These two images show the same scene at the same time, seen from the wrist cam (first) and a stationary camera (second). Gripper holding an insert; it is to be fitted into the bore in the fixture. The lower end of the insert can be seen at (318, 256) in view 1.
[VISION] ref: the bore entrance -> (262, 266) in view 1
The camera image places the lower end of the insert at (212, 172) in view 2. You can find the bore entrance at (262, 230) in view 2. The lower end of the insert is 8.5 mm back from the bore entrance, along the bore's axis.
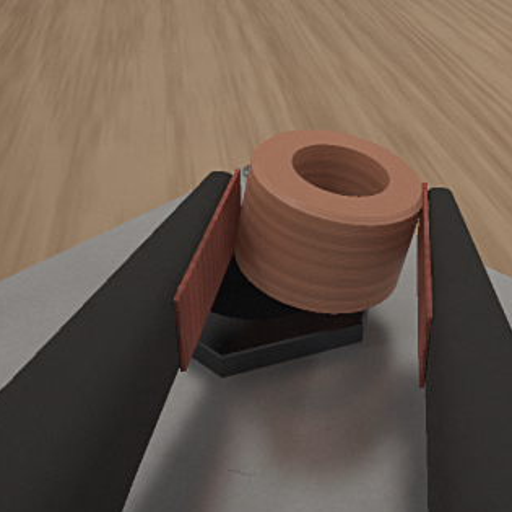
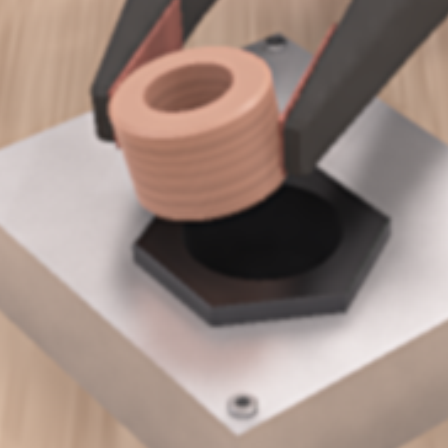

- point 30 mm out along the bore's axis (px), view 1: (259, 149)
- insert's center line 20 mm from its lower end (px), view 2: (190, 95)
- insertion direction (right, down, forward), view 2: [-0.02, 0.70, 0.71]
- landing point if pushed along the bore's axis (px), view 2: (215, 203)
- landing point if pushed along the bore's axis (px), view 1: (317, 287)

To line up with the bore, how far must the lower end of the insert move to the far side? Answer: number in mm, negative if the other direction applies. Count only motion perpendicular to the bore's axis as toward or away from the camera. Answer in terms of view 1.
8.5

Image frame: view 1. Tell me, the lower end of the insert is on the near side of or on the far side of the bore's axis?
near side

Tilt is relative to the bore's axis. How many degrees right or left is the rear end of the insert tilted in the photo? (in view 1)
11° right.

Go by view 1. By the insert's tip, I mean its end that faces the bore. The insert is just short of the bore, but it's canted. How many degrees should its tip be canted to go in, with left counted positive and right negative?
-11°
